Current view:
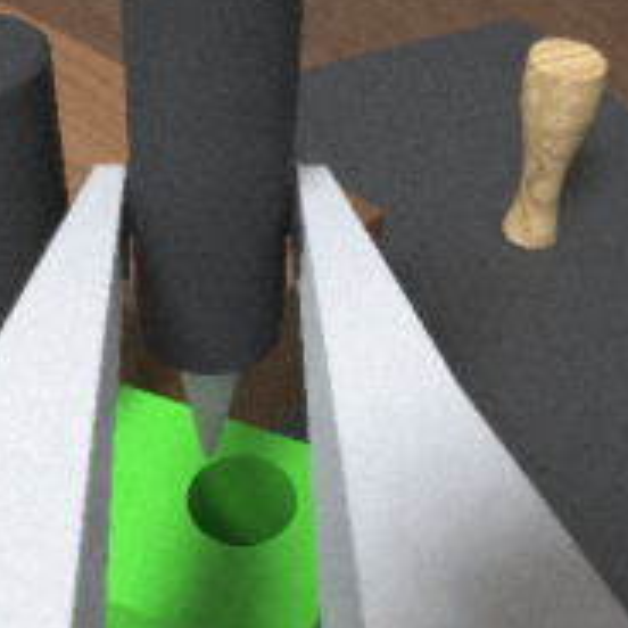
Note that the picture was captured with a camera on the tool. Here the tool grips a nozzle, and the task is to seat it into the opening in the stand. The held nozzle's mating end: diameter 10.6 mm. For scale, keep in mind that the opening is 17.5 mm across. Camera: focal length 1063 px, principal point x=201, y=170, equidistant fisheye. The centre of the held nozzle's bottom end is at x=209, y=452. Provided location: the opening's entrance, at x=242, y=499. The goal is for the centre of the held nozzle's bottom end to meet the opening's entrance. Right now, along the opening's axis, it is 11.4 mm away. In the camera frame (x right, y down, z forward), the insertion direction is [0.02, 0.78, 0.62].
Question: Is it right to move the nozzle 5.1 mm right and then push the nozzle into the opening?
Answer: Yes. It's already straight, so go ahead.
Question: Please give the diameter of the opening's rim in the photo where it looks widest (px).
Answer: 111
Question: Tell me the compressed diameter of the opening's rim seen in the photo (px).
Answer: 91
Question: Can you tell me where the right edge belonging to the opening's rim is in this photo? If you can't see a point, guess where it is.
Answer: x=297, y=498
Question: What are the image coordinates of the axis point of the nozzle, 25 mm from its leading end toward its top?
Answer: x=210, y=338
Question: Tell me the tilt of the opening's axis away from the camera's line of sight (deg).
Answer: 34
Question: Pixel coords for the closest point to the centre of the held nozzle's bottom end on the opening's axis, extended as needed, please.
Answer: x=243, y=457
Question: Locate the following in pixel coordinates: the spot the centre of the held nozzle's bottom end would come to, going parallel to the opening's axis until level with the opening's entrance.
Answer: x=209, y=494
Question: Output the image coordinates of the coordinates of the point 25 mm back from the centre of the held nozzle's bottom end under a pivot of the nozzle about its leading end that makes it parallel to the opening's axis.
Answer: x=207, y=341
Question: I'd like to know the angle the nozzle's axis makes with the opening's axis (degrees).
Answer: 2
